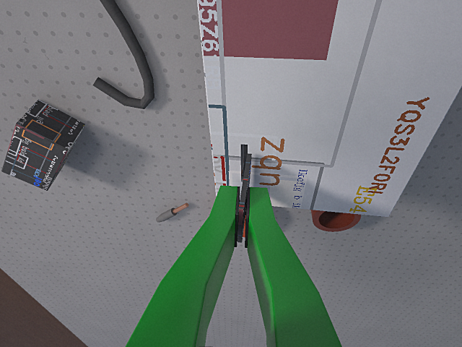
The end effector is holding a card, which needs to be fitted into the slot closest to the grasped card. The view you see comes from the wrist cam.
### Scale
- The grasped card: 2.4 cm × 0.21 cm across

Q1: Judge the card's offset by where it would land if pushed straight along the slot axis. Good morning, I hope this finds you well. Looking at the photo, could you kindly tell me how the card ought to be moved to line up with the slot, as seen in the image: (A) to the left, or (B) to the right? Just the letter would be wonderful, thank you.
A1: A
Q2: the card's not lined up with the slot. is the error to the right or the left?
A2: to the right
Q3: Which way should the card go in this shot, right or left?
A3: It should go left.
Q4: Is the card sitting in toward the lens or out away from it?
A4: out
